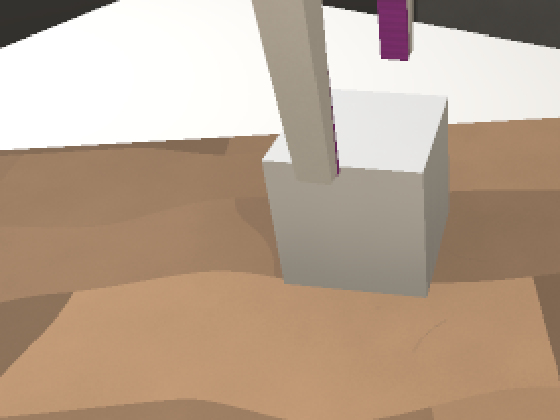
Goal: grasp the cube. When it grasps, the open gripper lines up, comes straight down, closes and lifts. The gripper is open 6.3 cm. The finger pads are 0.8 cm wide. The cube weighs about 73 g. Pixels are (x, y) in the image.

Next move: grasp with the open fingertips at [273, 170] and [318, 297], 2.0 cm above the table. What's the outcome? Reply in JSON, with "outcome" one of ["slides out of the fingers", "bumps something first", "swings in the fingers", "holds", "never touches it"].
{"outcome": "slides out of the fingers"}
